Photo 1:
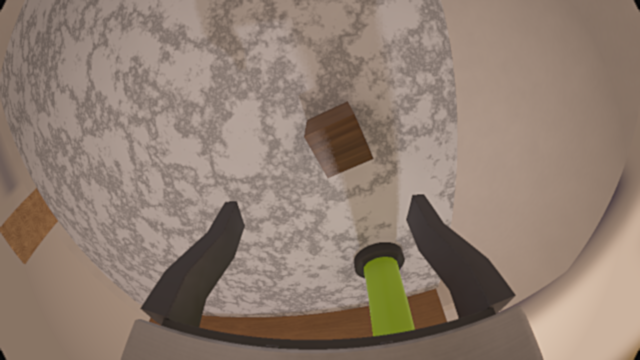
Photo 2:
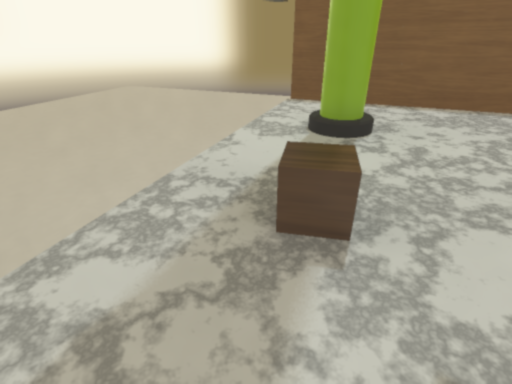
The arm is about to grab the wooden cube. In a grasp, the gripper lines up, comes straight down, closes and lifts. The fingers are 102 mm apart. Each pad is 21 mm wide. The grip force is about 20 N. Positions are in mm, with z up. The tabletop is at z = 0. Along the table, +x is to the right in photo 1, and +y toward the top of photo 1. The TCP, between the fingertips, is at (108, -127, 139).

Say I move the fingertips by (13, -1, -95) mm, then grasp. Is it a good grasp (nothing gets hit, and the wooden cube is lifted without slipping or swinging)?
Yes
